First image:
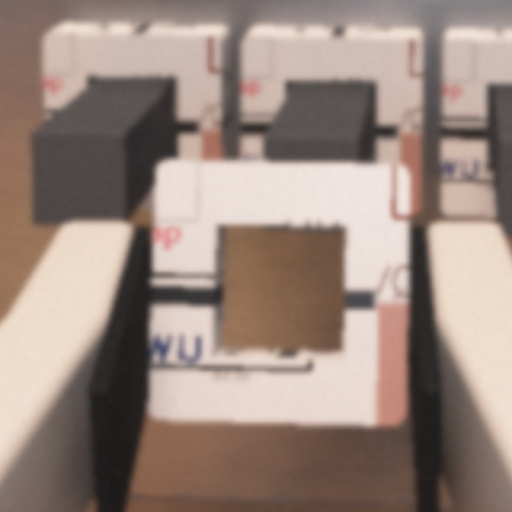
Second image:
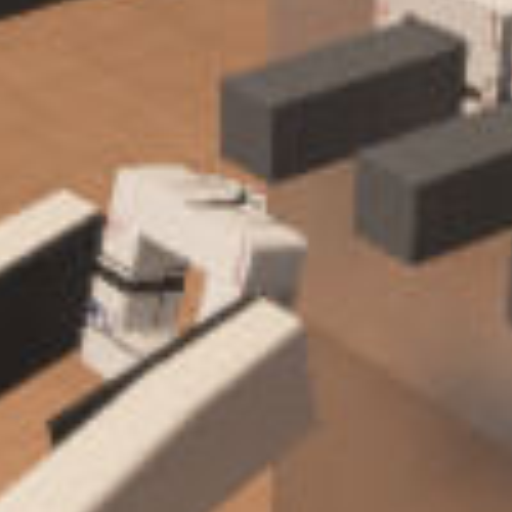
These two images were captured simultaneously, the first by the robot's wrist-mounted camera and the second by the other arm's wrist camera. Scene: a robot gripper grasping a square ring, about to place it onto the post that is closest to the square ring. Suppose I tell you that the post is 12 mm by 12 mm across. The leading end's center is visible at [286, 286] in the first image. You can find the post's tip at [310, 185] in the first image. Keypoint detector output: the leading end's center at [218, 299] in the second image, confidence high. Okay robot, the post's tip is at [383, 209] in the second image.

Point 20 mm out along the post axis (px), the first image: [294, 230]
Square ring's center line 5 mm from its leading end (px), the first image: [282, 289]
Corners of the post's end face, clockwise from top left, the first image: [263, 138], [357, 140], [357, 232], [263, 230]
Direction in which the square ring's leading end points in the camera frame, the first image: [0.04, 0.13, 0.99]
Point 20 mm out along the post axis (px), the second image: [262, 253]
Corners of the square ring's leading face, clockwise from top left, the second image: [176, 163], [311, 240], [262, 439], [134, 353]
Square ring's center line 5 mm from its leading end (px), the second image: [188, 301]
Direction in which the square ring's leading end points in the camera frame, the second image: [0.78, -0.09, 0.61]
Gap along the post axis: 2.68 cm
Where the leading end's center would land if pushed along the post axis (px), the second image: [381, 239]
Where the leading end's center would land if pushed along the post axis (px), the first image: [308, 219]

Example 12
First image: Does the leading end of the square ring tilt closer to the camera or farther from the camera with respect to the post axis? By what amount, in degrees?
Farther, 15°

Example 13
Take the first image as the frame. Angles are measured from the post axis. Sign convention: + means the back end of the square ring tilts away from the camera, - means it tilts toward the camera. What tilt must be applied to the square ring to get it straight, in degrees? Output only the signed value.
+15

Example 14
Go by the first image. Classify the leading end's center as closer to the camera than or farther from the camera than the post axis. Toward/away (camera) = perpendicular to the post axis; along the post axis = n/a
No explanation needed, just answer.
Farther

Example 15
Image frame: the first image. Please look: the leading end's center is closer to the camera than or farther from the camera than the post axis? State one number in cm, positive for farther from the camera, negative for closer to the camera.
+0.43
